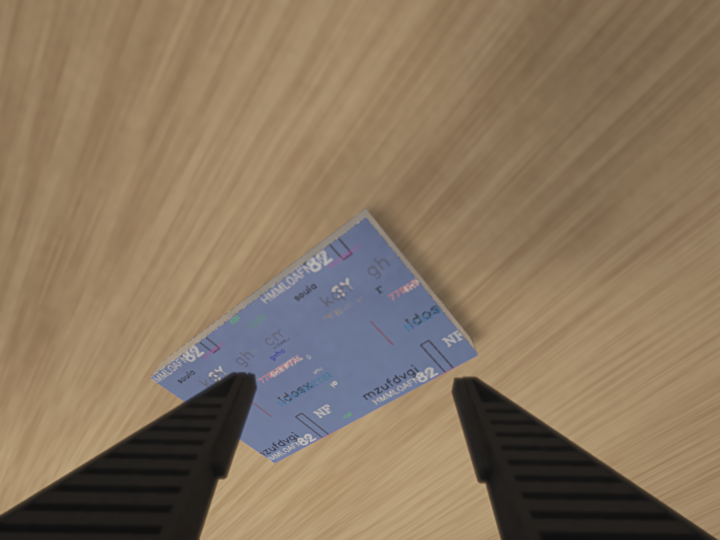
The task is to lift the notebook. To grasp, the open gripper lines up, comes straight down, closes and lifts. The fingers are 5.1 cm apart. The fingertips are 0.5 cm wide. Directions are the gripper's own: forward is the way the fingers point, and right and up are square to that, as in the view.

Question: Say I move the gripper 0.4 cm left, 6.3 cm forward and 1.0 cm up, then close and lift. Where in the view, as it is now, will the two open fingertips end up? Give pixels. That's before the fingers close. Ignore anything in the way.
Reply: (284, 244) and (410, 246)

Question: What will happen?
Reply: It slips out as the fingers close.
